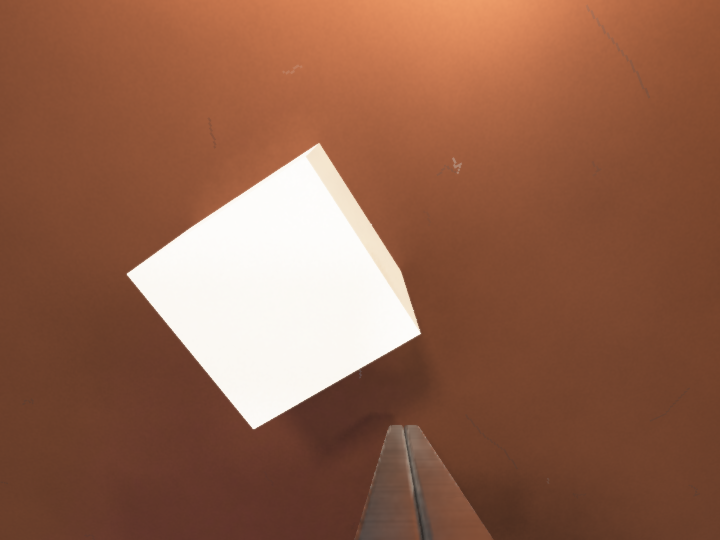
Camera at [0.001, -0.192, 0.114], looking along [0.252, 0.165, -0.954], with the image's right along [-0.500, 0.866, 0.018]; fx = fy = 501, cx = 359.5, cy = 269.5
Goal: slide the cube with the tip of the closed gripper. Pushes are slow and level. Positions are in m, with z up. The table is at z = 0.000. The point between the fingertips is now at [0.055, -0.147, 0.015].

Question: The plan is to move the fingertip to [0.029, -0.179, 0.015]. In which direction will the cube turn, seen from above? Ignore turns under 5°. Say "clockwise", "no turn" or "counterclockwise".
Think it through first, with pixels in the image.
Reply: The push goes from [403, 431] to [337, 270].
In the image, it goes mostly up.
The center of mass is at [289, 272]. Projected to the push's height, it's at [290, 268].
The push's line passes right of the center of mass.
Pushing up, right of the center of mass, turns it counterclockwise.
Answer: counterclockwise

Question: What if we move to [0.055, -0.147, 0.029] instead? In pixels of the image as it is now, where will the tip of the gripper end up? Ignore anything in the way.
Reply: [409, 472]
